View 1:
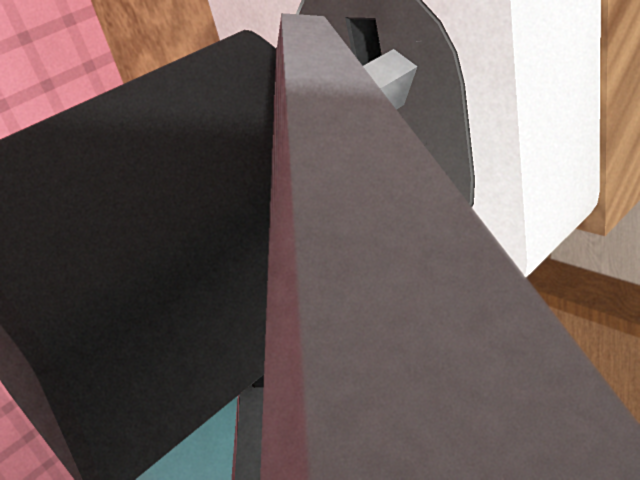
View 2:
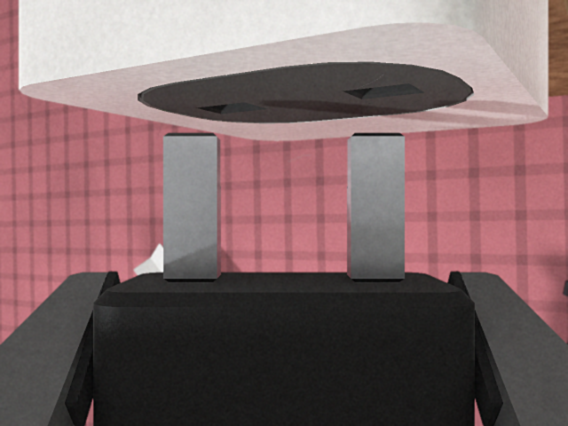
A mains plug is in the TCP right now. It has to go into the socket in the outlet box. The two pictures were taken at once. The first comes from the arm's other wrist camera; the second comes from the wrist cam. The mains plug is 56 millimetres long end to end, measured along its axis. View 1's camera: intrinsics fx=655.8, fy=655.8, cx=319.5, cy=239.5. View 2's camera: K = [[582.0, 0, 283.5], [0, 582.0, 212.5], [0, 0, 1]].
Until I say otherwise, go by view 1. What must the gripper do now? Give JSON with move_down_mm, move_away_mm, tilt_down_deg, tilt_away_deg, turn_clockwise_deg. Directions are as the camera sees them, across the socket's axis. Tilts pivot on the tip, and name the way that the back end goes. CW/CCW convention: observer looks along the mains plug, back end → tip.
{"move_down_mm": -2.6, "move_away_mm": 4.1, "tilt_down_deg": 0, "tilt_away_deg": 0, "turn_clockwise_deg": -30}
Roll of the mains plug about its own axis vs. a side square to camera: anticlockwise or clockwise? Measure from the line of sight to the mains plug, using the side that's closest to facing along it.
anticlockwise
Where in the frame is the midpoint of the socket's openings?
(378, 117)
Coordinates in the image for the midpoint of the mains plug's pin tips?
(381, 136)
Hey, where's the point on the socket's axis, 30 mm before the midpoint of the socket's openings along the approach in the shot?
(224, 214)
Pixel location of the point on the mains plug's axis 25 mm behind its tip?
(248, 223)
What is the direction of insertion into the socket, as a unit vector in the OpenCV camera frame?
[0.70, -0.50, 0.51]
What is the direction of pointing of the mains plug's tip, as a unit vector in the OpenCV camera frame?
[0.70, -0.50, 0.51]
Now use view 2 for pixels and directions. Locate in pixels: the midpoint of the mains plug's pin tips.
(284, 134)
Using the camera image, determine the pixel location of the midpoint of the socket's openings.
(302, 100)
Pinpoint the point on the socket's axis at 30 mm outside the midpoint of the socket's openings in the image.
(302, 335)
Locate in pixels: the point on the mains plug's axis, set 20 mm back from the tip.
(284, 299)
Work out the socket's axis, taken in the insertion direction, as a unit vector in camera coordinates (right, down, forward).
[0.00, -1.00, 0.00]
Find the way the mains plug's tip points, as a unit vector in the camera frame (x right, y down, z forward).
[0.00, -1.00, 0.00]
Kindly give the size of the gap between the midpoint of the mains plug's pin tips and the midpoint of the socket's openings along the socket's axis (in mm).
4.8
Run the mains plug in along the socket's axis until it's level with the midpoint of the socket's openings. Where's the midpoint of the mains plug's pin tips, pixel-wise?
(284, 94)
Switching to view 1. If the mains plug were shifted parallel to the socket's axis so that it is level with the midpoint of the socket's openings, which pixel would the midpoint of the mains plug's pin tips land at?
(403, 122)
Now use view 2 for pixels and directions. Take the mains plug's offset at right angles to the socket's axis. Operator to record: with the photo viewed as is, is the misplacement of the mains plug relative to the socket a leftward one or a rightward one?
Leftward
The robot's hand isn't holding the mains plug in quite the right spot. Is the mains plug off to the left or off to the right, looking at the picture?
It's off to the left.
